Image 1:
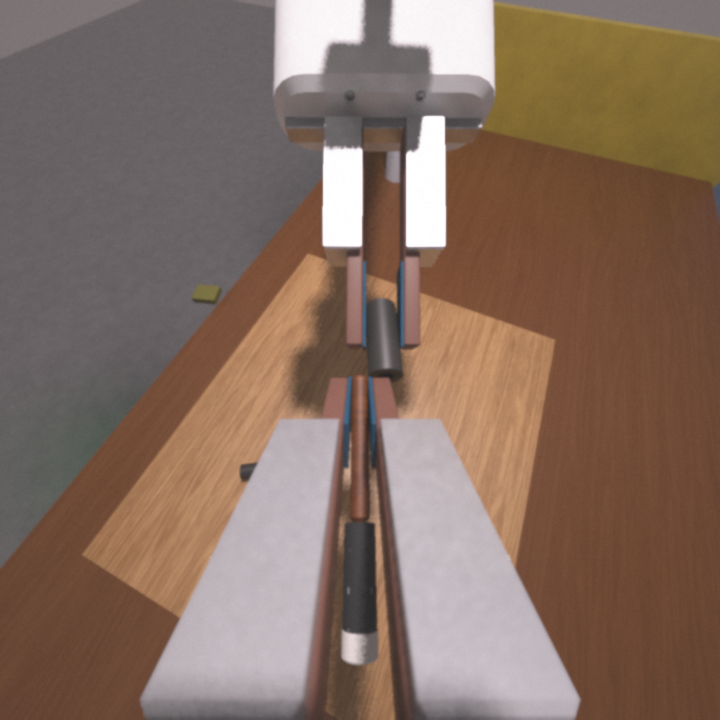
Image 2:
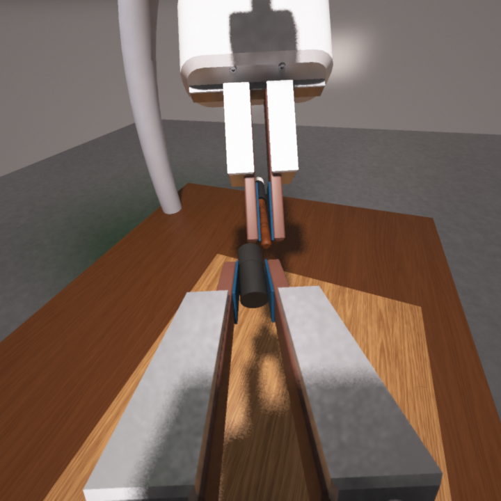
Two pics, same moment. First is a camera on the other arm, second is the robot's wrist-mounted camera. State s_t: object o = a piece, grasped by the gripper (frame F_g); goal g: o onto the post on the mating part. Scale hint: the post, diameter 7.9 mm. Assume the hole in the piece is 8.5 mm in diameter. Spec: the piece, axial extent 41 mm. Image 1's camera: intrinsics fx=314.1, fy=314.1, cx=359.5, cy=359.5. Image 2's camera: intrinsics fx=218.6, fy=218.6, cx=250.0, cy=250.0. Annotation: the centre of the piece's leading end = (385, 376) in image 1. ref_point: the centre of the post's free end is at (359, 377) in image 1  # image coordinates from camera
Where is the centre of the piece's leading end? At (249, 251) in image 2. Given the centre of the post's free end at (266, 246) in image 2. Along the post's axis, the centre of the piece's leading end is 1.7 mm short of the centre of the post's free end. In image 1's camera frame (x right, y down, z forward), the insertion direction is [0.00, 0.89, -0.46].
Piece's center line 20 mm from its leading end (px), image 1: (382, 341)
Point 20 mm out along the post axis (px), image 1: (359, 340)
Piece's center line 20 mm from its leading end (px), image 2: (251, 272)
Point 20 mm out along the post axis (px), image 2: (269, 266)
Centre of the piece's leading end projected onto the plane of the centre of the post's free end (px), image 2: (249, 250)
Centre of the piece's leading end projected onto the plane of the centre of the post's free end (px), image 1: (385, 379)
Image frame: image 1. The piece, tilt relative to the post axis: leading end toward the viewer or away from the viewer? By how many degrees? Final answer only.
0.1° toward
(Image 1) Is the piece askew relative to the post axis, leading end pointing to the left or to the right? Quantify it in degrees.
2.1° right
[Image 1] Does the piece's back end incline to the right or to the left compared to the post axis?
Left
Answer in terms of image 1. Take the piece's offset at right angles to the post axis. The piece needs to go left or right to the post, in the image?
Left
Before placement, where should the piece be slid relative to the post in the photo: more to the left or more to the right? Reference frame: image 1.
It should be slid more to the left.
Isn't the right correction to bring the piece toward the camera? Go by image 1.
Yes
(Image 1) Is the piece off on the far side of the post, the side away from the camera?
Yes
